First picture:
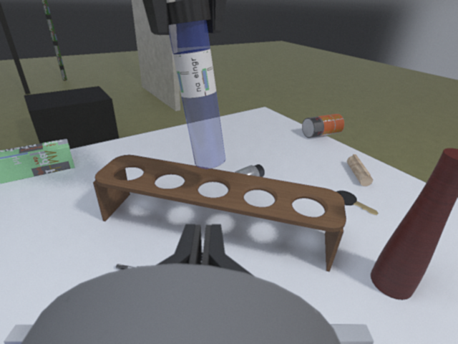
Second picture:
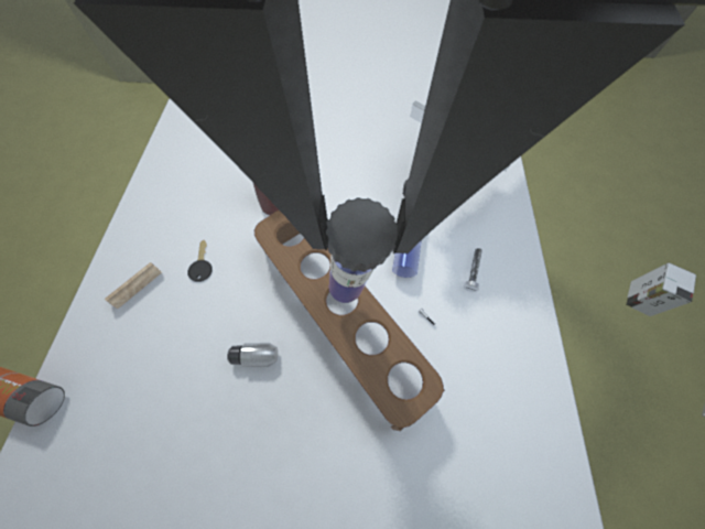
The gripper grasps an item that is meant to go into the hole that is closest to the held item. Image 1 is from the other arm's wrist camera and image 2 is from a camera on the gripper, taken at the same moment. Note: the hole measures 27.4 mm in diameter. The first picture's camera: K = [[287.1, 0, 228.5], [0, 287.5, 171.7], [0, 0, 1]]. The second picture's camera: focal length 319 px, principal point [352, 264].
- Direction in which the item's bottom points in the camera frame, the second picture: [-0.09, 0.29, 0.95]
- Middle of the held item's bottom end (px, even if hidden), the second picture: [345, 287]
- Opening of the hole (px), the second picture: [341, 298]
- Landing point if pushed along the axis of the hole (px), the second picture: [345, 298]
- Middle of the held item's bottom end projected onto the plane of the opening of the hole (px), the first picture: [210, 188]
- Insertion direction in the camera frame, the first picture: [-0.04, 0.84, 0.54]
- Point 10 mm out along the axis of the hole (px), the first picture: [213, 177]

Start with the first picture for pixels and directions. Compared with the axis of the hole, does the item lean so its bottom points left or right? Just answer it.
Right

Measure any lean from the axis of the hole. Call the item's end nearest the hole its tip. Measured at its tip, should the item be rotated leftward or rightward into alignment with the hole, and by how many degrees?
Leftward, 9°
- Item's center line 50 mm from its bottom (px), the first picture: [200, 103]
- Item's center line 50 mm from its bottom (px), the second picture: [350, 270]

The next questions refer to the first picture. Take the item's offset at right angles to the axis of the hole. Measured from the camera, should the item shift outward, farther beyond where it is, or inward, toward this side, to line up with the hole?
Outward

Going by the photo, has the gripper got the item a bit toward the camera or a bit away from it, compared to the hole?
A bit toward the camera, 2 mm.

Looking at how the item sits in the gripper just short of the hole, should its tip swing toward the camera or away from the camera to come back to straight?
Its tip should swing 5° away from the camera.

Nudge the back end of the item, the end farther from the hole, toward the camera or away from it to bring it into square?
Toward the camera
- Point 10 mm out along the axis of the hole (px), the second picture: [341, 294]
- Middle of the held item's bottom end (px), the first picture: [210, 162]
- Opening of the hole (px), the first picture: [213, 186]

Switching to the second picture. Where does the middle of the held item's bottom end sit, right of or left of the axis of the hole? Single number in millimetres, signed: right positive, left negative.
3

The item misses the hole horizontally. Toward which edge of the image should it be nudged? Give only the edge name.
left
